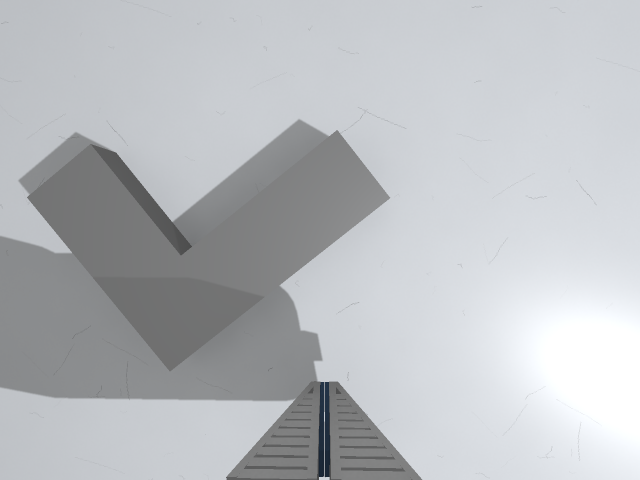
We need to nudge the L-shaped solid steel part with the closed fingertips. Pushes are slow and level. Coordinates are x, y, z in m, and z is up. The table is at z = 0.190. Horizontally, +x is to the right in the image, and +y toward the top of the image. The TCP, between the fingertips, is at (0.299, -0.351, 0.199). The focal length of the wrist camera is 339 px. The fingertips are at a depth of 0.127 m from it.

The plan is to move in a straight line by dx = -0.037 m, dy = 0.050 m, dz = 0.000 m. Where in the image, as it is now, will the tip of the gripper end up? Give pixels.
(224, 260)

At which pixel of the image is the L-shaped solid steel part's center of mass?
(209, 243)

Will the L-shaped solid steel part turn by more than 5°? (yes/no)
no

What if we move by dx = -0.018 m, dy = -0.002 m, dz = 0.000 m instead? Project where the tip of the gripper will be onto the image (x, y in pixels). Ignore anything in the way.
(275, 397)

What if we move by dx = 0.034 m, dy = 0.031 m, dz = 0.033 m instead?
(450, 344)

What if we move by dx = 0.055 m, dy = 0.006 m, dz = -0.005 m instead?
(469, 373)

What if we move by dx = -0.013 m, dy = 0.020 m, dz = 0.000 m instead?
(289, 339)

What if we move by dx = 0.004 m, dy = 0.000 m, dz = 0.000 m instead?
(335, 393)
